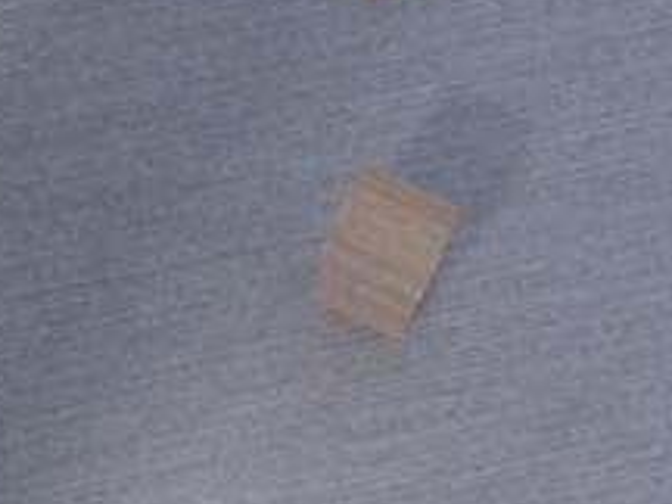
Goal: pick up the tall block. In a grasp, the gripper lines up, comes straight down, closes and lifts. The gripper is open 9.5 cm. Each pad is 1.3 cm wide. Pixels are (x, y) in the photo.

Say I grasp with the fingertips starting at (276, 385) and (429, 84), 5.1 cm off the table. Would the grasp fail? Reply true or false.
false
